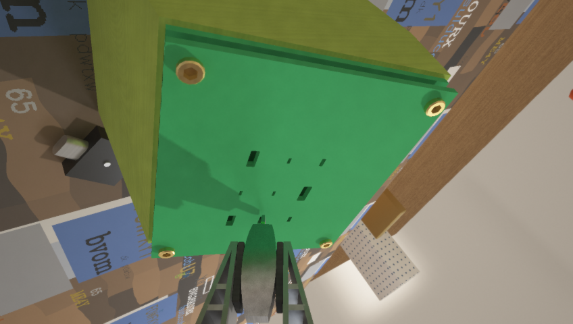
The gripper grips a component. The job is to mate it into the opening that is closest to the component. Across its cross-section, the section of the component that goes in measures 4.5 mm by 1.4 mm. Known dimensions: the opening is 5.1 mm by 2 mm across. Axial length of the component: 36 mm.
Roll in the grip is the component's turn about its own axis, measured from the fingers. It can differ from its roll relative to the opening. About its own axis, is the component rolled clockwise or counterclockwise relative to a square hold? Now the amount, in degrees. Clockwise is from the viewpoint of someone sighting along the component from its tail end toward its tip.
Hard to tell from this view: somewhere between 26° clockwise and 14° counterclockwise. I'd look again from closer, or from another side.
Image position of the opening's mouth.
[261, 220]
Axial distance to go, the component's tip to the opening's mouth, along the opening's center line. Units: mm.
1.2 mm
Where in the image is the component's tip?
[263, 217]
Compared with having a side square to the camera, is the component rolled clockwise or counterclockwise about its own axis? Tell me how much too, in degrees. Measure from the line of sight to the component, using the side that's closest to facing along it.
Hard to tell from this view: probably between 6° clockwise and 34° counterclockwise. A closer look or another angle would help.
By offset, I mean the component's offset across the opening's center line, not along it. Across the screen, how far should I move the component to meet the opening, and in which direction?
1.2 mm to the left
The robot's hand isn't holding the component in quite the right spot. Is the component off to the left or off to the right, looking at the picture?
It's off to the right.
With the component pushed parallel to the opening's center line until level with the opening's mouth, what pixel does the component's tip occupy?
[263, 214]
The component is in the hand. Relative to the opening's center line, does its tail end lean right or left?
left
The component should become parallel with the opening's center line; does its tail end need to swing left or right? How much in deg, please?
right, 13°
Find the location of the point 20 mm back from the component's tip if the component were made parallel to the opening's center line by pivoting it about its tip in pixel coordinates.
[274, 267]
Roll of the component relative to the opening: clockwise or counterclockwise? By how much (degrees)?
Can't tell exactly from this view: probably between 9° clockwise and 30° counterclockwise. A closer look or another angle would help.
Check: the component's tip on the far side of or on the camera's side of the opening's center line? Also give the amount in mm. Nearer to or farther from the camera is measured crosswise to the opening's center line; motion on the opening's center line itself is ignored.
camera's side, 3.7 mm
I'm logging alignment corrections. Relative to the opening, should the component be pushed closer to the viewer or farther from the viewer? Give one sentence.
It should be pushed farther from the viewer.
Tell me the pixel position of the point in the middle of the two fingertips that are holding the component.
[261, 249]
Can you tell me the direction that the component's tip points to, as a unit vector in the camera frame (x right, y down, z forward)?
[0.01, -0.75, 0.66]
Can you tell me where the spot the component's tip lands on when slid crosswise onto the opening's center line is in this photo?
[261, 222]
